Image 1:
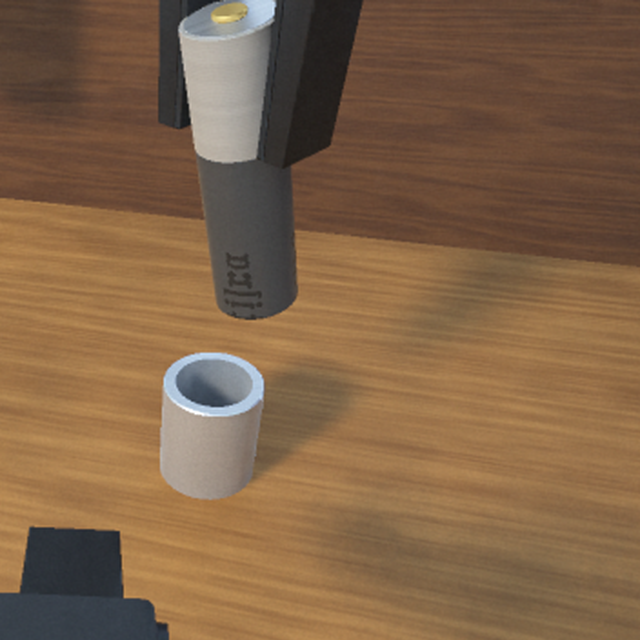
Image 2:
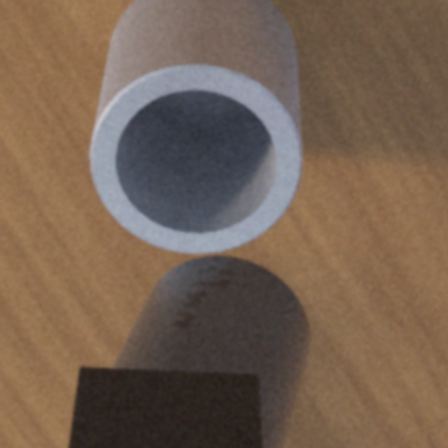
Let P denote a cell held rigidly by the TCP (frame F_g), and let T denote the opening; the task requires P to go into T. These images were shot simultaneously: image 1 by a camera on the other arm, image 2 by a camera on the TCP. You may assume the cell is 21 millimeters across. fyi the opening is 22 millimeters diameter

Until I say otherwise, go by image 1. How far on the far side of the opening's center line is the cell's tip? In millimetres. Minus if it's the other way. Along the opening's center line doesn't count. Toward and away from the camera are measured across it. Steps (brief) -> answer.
Image 1: tip at (256, 295), opening at (214, 382)
Image 2: tip at (225, 333), opening at (195, 163)
Let g be the gap along the axis, d the offset away from image 1's camera, and s the offset to the right in image 1
s ≈ 8.7 mm
In image 1 it looks 23.3 mm out along the axis: 0.78 g + 0.63 d - 0.01 s = 23.3
In image 2 it looks 20.4 mm out along the axis: 0.46 g - 0.54 d + 0.7 s = 20.4
Solving: g = 30.4 mm, d = -0.6 mm
So: -0.6
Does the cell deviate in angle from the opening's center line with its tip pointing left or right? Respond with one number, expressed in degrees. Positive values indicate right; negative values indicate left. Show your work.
Tip at (256, 295)
50 mm back along its center line: (238, 110)
If it were straight, that would be at (281, 102)
The difference has a component of 41.3 px left
At about 4.64 px/mm, that's 41.3 / 4.64 = 8.9 mm
Its back end leans asin(8.9 / 50) = 10° that way, so its tip points right
So: 10
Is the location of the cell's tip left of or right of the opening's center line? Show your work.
Tip at (256, 295), opening at (214, 382)
Gap along the axis ≈ 30.4 mm
Pushed straight in, it lands at (244, 386)
Its miss has a component of 30.9 px right
Scale that way ≈ 3.56 px/mm
Offset = 30.9 / 3.56 = 8.7 mm
So: Right
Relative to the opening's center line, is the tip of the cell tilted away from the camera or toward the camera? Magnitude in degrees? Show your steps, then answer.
If it were straight, the cell would be seen about 57° from end-on
It's seen about 53° from end-on
Its back end leans 57 - 53 = 4° toward the camera, so its tip points away from the camera
So: Away, 4 degrees
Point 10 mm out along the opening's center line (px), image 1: (216, 354)
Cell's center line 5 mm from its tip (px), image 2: (218, 352)
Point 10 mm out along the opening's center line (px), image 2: (193, 198)
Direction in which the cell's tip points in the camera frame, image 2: [0.20, -0.31, 0.93]
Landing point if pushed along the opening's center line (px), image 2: (228, 211)
